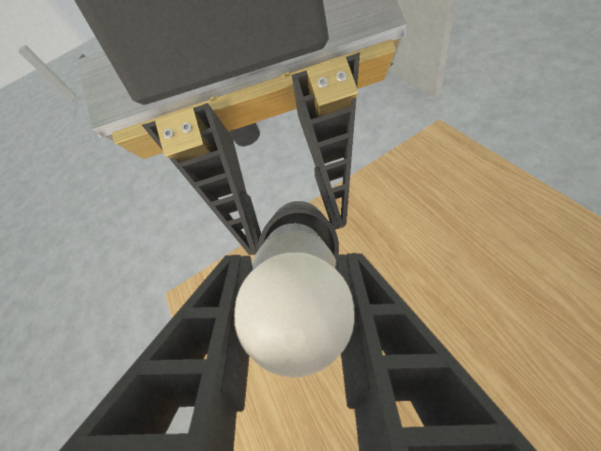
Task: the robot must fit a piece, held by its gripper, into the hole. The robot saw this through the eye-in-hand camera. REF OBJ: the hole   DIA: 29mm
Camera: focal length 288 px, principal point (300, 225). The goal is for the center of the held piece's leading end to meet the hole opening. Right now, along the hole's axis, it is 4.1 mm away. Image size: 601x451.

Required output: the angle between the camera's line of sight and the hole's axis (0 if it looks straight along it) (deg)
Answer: 12.5
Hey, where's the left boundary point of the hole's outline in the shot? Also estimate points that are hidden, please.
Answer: (263, 248)
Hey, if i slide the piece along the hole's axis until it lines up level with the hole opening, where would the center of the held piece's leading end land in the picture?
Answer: (294, 251)
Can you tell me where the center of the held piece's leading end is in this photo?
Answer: (294, 254)
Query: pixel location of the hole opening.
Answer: (298, 248)
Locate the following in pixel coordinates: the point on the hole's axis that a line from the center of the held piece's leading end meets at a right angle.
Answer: (298, 250)
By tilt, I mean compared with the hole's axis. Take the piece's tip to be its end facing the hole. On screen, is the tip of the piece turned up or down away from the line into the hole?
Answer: down
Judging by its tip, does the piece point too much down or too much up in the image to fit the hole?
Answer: down
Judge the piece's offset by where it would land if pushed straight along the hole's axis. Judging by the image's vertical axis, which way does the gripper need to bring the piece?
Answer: Up
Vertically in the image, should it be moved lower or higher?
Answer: Higher
